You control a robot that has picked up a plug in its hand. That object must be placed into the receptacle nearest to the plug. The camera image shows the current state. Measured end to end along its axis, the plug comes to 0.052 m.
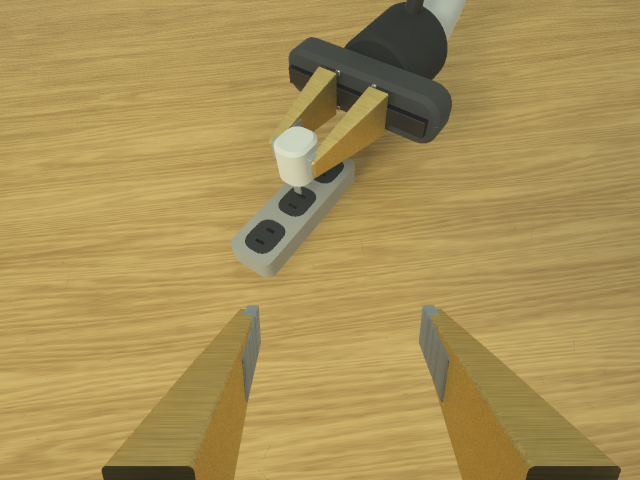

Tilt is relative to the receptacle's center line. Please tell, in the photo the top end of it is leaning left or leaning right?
left
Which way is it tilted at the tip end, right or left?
right
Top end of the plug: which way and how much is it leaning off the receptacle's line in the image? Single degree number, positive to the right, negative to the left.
-2°
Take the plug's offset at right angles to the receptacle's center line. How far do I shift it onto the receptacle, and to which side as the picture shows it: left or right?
6.0 mm to the left
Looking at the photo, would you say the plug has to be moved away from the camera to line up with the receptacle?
No
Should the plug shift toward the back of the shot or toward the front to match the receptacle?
Toward the front
